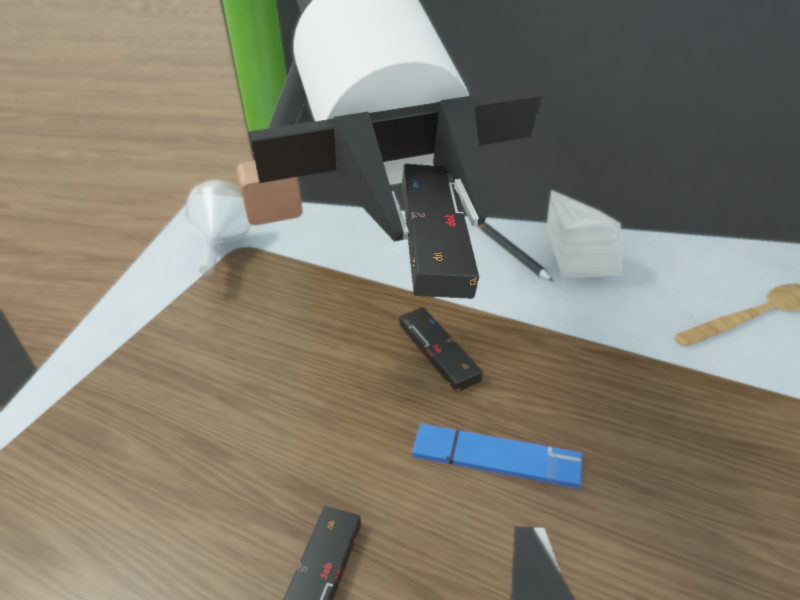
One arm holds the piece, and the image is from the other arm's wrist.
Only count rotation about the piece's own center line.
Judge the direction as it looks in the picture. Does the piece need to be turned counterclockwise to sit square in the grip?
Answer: Yes
